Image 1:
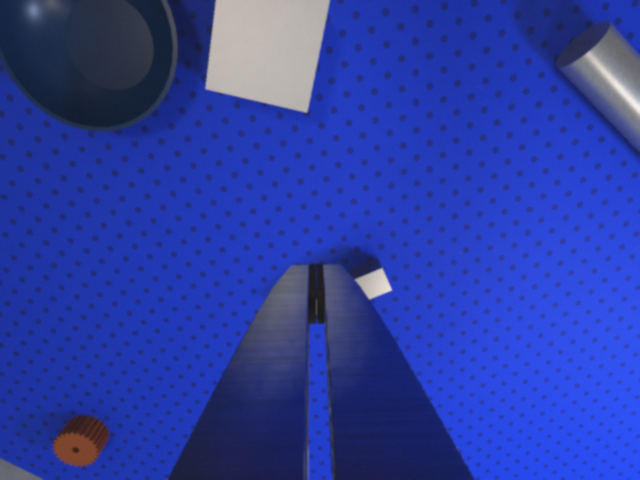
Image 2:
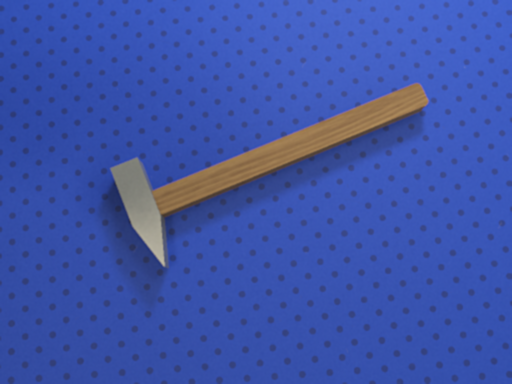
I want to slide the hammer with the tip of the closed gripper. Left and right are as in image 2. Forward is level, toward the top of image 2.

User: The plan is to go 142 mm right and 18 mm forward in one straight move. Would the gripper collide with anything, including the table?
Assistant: No.
